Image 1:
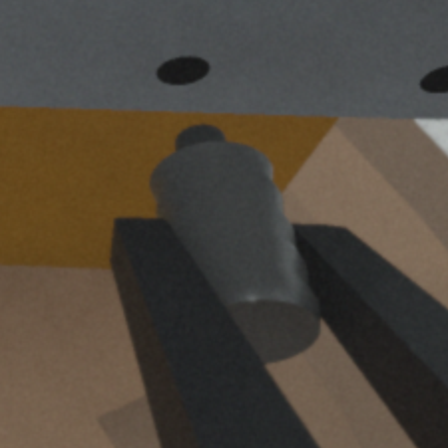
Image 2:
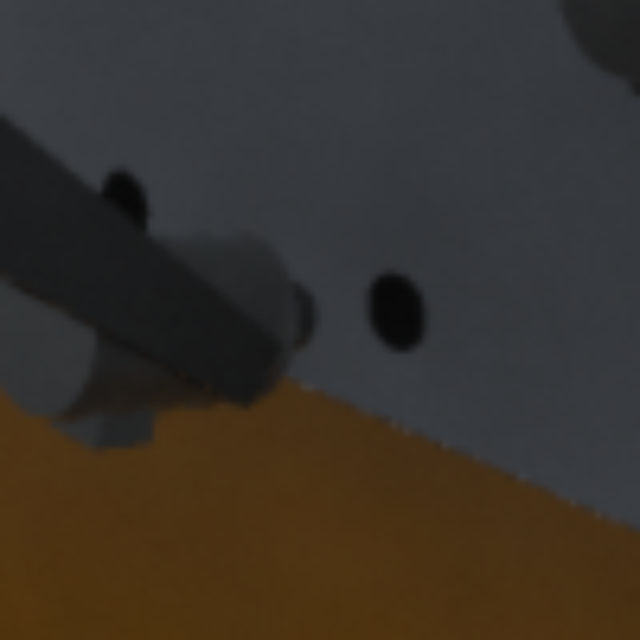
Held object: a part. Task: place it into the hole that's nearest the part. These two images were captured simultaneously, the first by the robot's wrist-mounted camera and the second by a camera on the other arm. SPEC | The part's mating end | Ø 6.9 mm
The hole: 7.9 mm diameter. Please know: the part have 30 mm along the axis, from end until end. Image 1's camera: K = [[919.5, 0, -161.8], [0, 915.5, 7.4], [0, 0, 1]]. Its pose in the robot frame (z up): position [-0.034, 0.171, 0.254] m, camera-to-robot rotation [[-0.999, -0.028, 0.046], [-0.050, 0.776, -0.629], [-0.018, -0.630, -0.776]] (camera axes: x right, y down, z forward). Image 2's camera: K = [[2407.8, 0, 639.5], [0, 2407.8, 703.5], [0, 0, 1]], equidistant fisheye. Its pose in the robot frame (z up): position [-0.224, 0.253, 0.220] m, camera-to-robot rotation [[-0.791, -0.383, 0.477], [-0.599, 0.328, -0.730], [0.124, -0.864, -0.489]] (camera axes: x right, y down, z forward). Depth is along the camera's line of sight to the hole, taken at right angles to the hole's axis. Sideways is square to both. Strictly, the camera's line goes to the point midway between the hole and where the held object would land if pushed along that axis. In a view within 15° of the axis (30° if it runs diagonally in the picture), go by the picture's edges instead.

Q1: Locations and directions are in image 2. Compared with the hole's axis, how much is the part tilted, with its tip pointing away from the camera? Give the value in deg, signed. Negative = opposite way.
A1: 3
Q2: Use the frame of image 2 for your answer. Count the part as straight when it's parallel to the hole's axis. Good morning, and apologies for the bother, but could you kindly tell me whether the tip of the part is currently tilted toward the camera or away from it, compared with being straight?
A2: Away
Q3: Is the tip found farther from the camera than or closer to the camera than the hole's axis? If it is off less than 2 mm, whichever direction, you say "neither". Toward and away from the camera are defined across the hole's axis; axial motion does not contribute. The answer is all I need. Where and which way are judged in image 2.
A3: neither
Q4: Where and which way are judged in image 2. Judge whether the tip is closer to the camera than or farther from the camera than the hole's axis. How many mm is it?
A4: Closer, 0.5 mm
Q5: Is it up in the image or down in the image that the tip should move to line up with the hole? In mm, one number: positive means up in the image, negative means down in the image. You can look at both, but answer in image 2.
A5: -2.7
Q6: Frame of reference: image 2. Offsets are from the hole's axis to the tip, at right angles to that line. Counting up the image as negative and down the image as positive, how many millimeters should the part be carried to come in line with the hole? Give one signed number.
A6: +2.7 mm
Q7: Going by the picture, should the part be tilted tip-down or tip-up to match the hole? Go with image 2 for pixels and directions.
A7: tip-up
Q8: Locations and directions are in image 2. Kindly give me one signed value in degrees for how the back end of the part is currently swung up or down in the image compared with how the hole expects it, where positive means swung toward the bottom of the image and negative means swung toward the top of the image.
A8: -10°
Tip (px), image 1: (199, 139)
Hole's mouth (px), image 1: (182, 71)
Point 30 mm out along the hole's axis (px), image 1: (224, 255)
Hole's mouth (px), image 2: (396, 312)
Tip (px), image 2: (291, 315)
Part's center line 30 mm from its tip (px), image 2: (40, 329)
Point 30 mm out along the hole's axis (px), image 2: (167, 385)
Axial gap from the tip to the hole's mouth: 13.8 mm
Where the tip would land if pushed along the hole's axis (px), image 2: (391, 285)
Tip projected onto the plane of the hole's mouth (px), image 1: (181, 61)
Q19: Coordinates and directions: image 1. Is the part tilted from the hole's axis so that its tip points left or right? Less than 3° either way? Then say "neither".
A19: neither
